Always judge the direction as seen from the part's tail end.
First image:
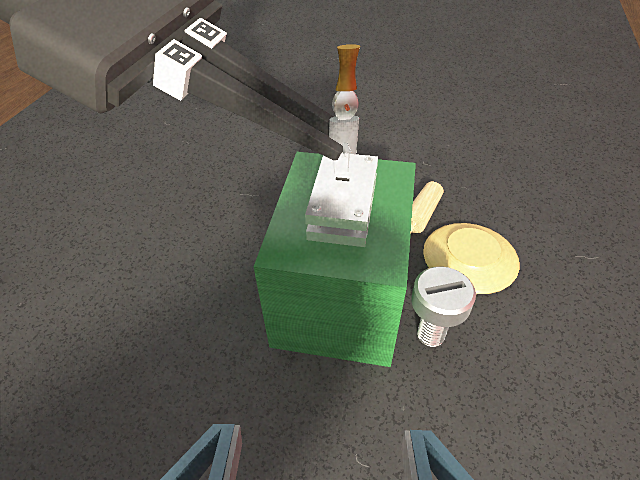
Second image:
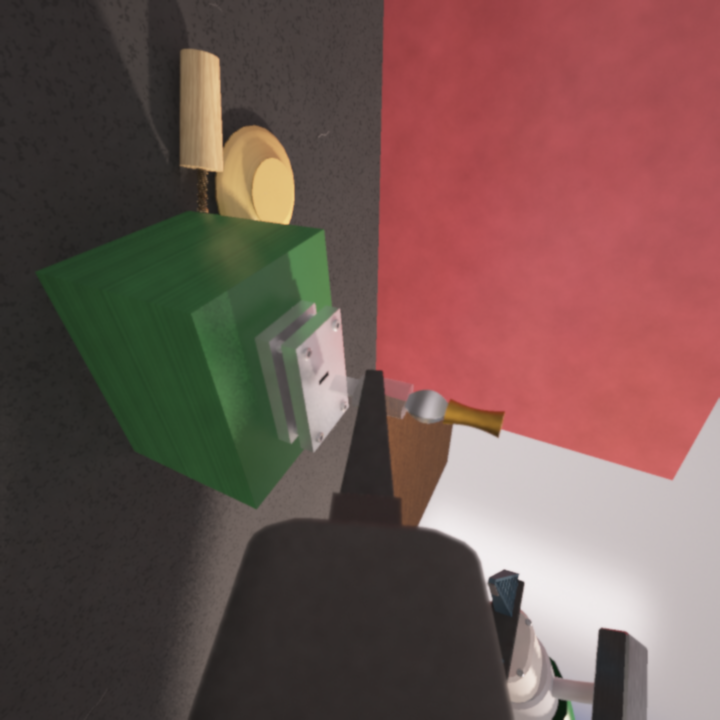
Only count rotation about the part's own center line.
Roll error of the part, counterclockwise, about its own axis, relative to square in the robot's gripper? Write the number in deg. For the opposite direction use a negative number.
30
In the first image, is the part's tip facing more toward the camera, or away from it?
Away
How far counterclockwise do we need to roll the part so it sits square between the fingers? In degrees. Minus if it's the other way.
-30
